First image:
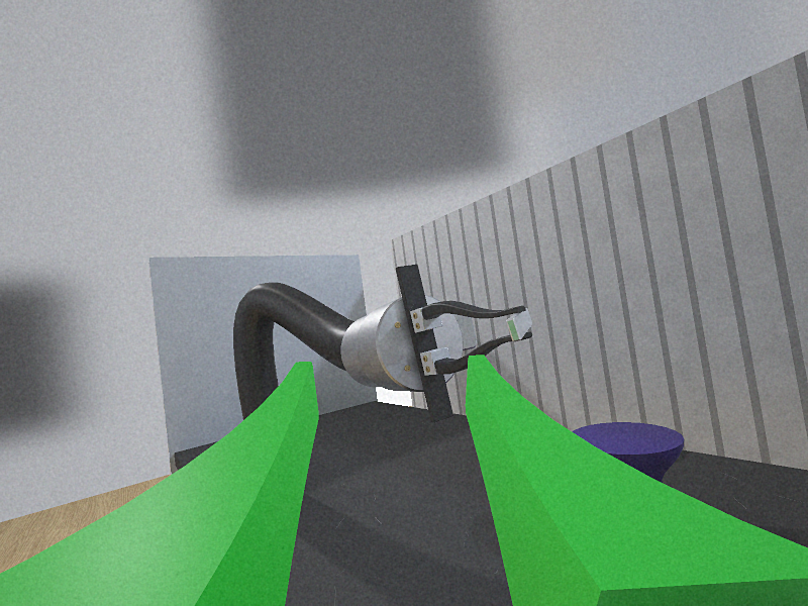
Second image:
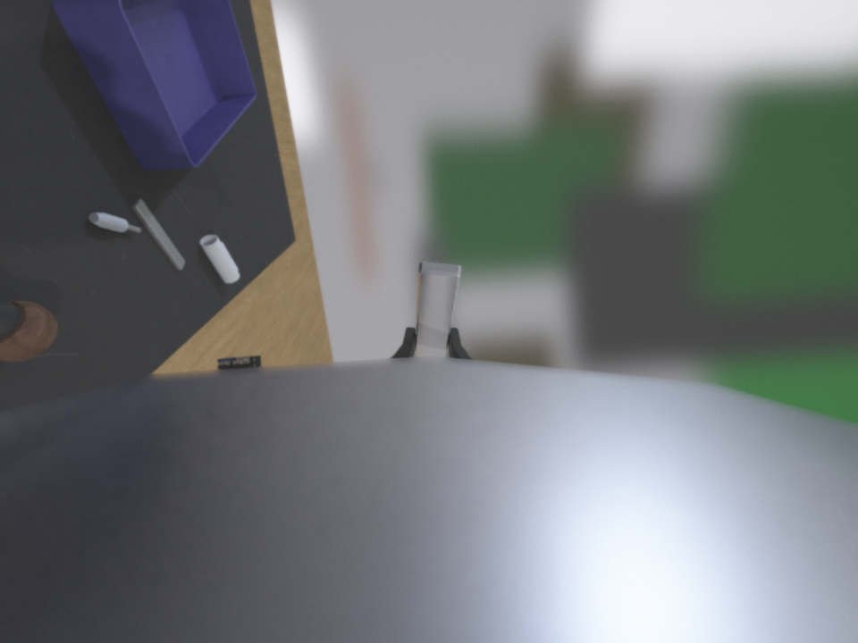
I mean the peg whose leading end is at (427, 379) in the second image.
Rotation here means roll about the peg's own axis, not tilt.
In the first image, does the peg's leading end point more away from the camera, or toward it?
toward
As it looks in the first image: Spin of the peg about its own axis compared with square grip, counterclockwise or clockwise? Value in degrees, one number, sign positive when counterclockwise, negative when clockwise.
+4
